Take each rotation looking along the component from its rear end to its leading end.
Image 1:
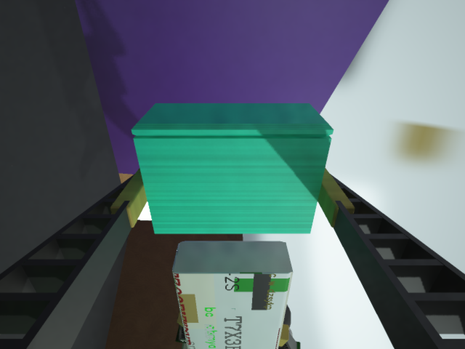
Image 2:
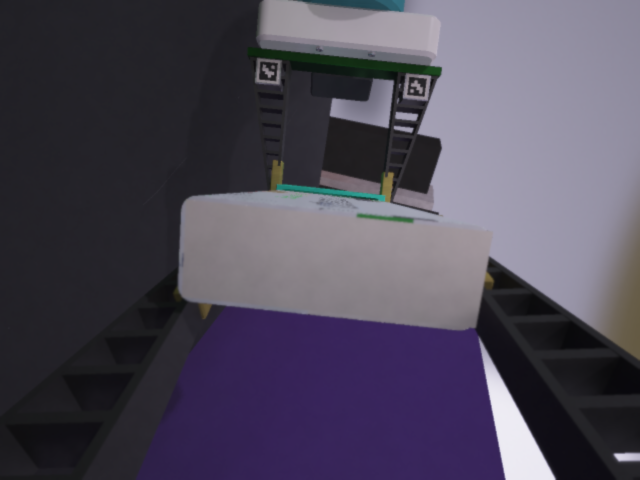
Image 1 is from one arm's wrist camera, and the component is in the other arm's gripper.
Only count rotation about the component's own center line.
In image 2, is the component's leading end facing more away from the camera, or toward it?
away
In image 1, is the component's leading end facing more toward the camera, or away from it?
toward
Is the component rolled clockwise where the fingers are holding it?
yes
